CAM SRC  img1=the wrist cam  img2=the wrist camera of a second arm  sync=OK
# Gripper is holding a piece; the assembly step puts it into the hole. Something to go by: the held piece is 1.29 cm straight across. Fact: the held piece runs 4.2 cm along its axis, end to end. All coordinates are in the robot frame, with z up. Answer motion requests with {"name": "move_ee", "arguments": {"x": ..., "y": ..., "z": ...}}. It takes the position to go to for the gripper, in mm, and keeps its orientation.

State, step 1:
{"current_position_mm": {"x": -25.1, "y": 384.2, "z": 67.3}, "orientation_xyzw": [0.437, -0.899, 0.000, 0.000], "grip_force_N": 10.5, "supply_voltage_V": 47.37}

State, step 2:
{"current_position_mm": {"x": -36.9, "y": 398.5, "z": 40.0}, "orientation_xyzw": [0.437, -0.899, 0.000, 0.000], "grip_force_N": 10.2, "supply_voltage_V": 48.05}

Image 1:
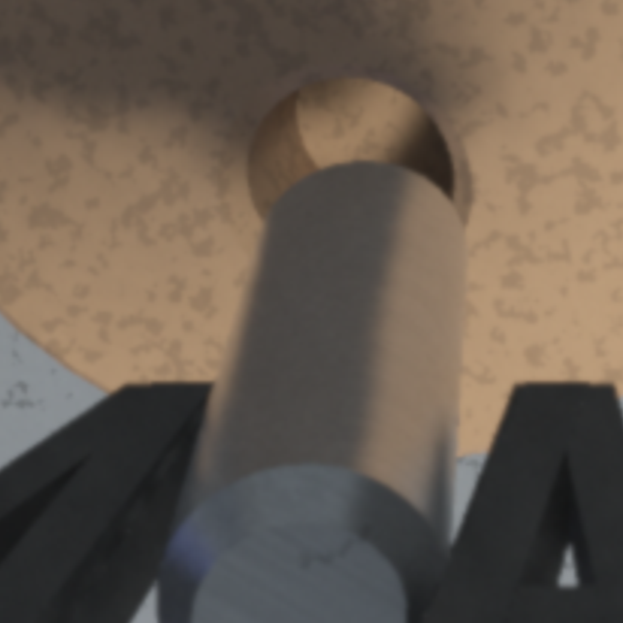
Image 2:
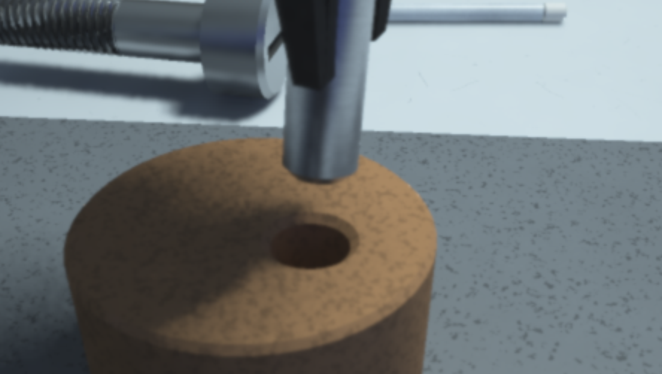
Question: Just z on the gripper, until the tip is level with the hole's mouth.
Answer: {"name": "move_ee", "arguments": {"x": -36.9, "y": 398.5, "z": 29.0}}
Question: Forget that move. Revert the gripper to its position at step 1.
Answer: {"name": "move_ee", "arguments": {"x": -25.1, "y": 384.2, "z": 67.3}}
